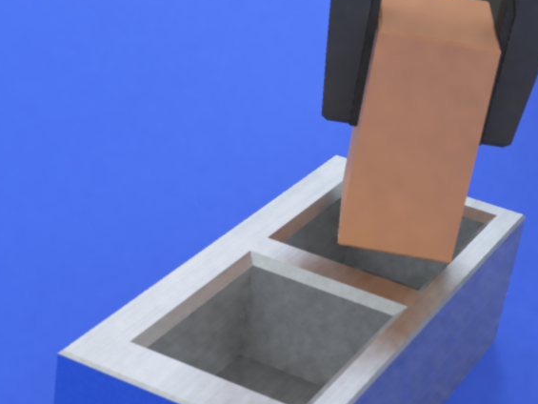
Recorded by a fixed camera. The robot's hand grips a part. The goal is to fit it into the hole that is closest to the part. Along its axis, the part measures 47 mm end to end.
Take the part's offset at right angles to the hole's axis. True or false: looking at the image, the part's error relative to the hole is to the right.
True

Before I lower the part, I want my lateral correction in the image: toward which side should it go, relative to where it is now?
The left.

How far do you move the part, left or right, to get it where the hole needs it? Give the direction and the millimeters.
1.3 mm left

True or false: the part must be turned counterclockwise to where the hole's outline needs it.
False
